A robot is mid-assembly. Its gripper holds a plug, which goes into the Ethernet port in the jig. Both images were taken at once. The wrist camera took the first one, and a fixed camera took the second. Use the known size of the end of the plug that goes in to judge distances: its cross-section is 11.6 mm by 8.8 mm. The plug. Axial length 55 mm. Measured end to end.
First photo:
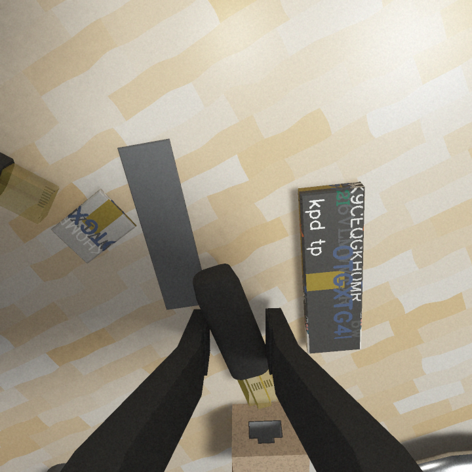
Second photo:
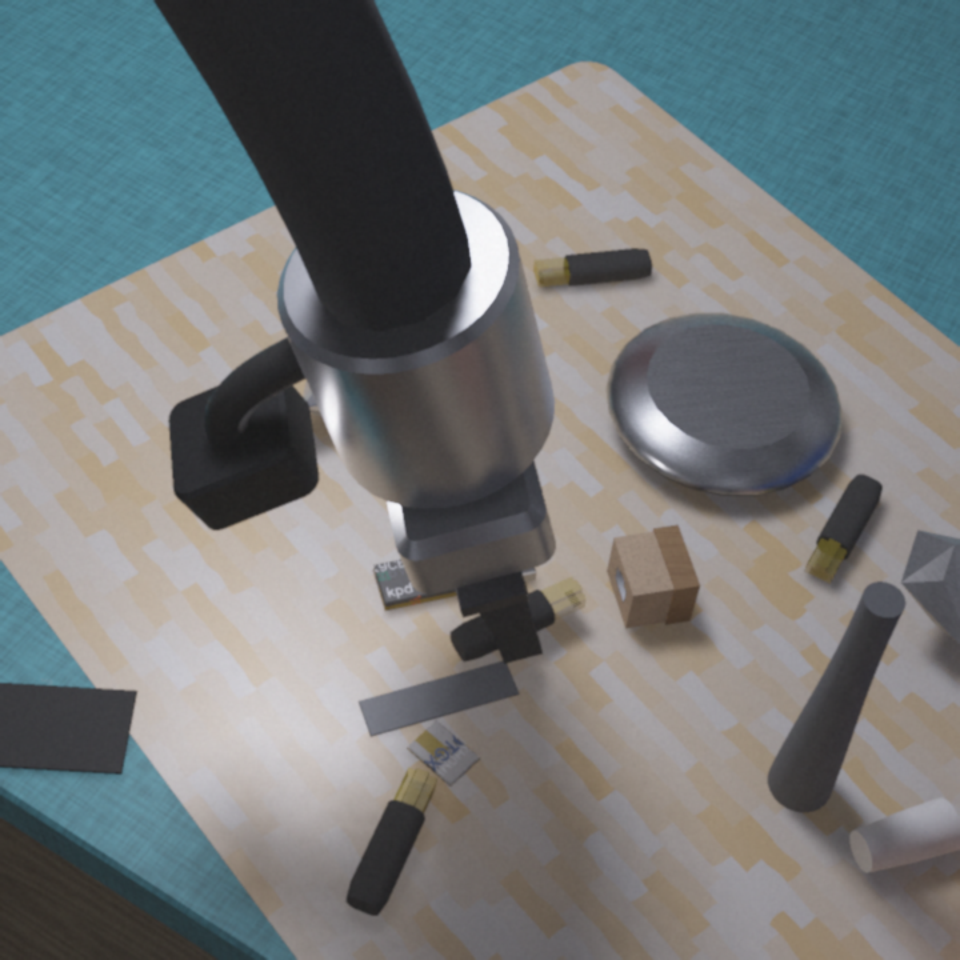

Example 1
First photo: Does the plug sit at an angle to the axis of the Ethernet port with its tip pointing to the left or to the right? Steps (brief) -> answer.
Tip at [264, 396]
50 mm back along its center line: [217, 287]
If it were straight, that would be at [260, 281]
The difference has a component of 43.9 px to the left
At about 3.12 px/mm, that's 43.9 / 3.12 = 14.1 mm
Its tail end leans asin(14.1 / 50) = 16° that way, so its tip points to the right
Answer: right

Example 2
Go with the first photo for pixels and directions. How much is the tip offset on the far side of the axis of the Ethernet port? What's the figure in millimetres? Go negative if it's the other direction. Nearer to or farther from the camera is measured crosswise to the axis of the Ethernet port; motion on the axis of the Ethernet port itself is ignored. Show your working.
The first photo: tip at [264, 396], Ethernet port at [265, 429]
The second photo: tip at [578, 591], Ethernet port at [620, 584]
Let g be the gap along the axis, d the offset away from the first photo's camera, and s the offset to the right in the first photo
s ≈ 0.0 mm
In the first photo it looks 11.1 mm out along the axis: 0.63 g + 0.78 d = 11.1
In the second photo it looks 17.0 mm out along the axis: 0.97 g + 0.22 d + 0.13 s = 17.0
Solving: g = 17.5 mm, d = 0.1 mm
Answer: 0.1
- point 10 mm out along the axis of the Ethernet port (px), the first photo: [264, 411]
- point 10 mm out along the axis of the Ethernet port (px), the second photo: [596, 588]
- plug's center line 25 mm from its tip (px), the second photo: [524, 616]
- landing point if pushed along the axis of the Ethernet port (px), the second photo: [620, 584]
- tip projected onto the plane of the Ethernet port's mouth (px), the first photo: [265, 428]

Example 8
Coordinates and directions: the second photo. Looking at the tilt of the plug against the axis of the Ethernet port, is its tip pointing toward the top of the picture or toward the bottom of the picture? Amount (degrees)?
14° up

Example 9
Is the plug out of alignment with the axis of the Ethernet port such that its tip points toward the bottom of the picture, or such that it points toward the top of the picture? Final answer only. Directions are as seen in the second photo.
up

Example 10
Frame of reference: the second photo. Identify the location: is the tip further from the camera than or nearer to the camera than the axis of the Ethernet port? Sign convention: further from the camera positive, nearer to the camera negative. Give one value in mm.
0.1
